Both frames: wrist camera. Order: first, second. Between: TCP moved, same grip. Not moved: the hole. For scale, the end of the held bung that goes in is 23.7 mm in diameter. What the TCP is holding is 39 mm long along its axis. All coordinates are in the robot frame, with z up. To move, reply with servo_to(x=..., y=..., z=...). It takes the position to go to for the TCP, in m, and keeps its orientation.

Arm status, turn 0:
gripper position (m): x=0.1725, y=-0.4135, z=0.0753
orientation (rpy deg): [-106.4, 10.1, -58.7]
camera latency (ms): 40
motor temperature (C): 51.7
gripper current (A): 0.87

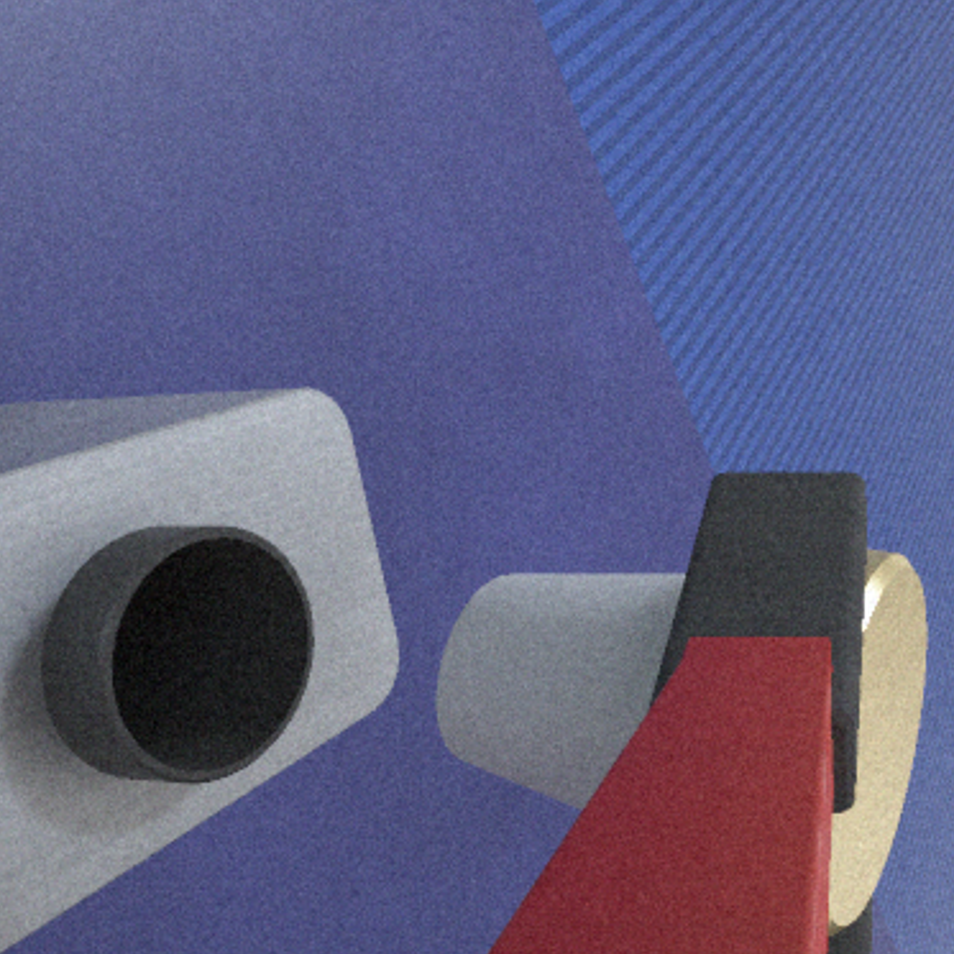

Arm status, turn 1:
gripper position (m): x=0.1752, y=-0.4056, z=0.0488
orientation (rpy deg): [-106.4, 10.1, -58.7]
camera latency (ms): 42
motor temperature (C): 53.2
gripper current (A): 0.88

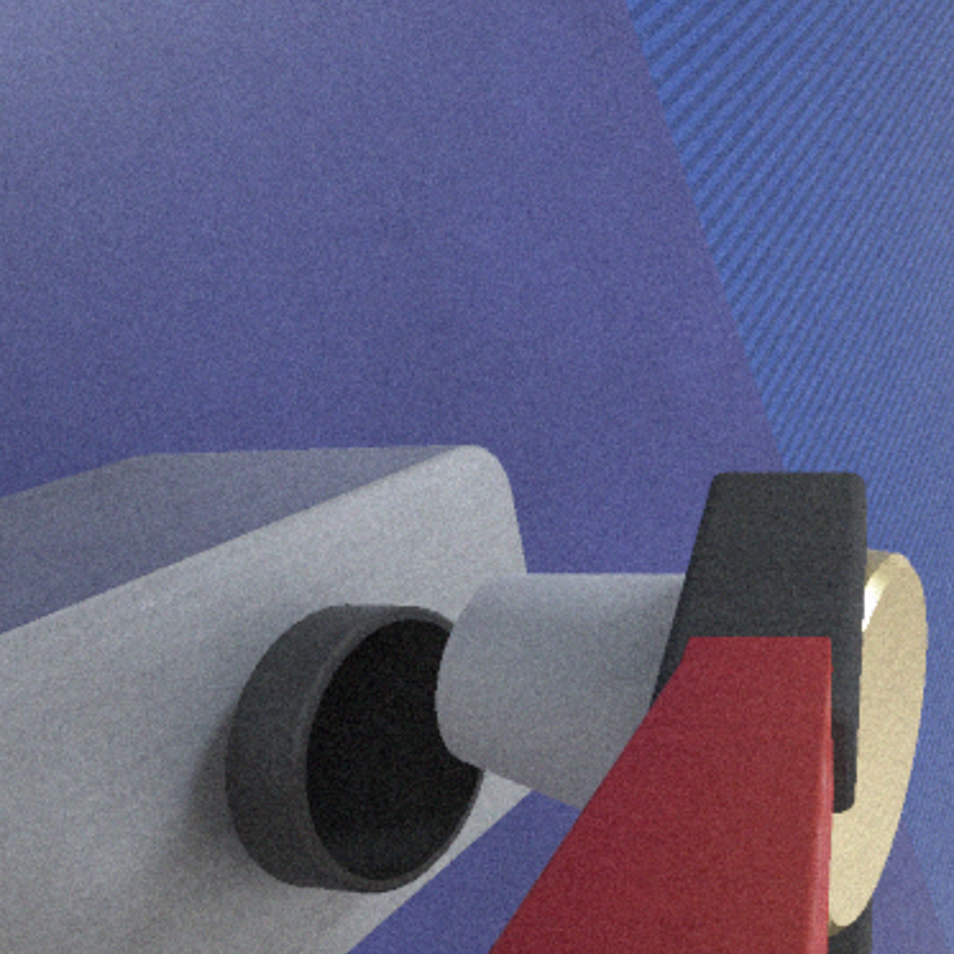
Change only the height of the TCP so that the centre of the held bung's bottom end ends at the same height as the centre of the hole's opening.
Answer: servo_to(x=0.1752, y=-0.4056, z=0.0409)
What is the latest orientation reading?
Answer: [-106.4, 10.1, -58.7]
